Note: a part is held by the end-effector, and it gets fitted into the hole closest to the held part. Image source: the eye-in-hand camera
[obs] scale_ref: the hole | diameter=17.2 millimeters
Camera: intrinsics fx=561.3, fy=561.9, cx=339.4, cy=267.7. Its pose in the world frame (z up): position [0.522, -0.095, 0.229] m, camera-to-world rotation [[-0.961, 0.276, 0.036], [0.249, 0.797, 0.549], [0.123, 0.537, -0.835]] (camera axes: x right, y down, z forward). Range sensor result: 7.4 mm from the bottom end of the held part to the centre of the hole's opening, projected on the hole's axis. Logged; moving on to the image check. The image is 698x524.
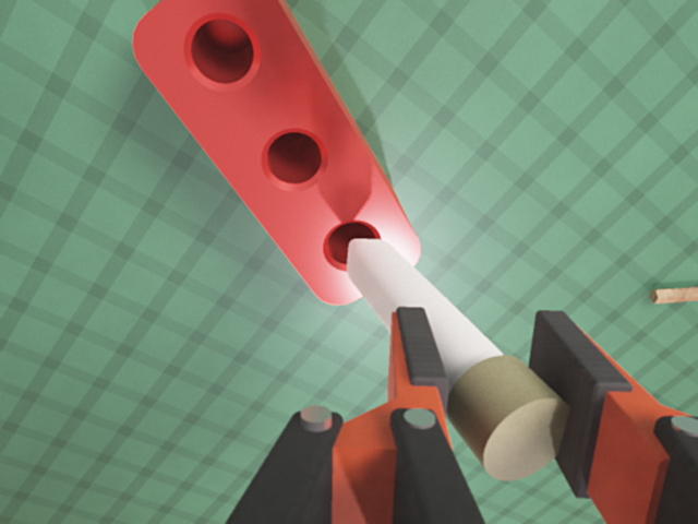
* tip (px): (354, 245)
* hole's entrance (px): (352, 246)
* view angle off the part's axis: 32 degrees
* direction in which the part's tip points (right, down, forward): [-0.33, -0.43, 0.84]
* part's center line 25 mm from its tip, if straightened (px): (367, 288)
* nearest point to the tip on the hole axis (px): (355, 257)
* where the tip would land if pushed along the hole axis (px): (351, 234)

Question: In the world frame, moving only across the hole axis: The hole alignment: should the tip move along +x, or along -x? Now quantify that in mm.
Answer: 1 mm +x

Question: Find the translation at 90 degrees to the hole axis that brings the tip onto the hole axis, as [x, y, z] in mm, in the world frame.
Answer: [0.9, 4.9, 0.0]

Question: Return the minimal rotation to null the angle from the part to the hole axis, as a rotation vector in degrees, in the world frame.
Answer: [-2, 13, 0]

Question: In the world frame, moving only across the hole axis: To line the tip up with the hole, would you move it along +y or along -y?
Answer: +y

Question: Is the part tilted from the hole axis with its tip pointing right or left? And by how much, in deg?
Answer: 13 degrees left

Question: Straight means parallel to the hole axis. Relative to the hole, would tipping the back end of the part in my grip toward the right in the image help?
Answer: No

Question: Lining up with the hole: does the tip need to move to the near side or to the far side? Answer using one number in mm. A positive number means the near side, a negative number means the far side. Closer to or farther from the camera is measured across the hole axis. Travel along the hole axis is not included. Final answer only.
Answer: -5

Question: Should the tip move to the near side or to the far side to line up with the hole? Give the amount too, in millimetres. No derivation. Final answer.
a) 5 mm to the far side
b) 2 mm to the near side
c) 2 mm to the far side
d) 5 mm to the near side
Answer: a

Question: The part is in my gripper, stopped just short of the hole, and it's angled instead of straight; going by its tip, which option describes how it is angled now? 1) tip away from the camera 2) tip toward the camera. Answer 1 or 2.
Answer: 1

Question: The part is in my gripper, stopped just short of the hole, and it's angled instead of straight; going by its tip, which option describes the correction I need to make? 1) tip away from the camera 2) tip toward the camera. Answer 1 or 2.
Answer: 2

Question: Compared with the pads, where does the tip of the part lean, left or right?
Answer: left
